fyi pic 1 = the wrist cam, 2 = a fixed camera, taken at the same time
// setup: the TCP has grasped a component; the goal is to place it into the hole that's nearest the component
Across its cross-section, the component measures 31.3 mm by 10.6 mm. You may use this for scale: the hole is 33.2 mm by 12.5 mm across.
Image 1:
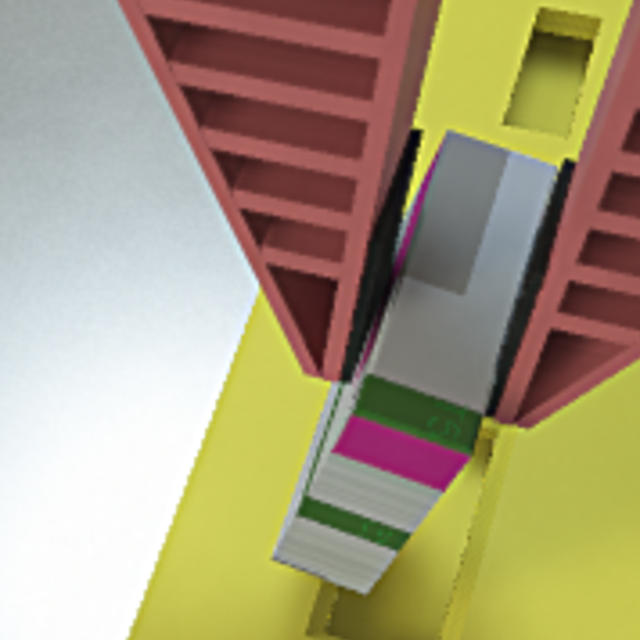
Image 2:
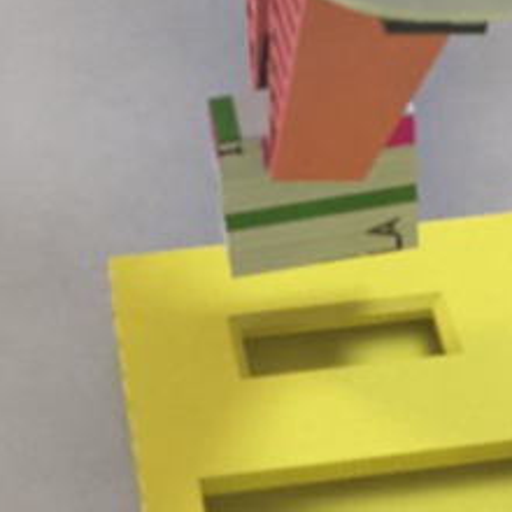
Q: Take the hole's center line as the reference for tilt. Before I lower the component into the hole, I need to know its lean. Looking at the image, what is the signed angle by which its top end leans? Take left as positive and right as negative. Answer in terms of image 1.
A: -9°

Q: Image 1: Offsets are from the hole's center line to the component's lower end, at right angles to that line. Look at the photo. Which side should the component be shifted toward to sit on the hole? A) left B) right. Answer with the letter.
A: B

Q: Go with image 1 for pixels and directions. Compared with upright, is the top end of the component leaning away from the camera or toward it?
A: toward
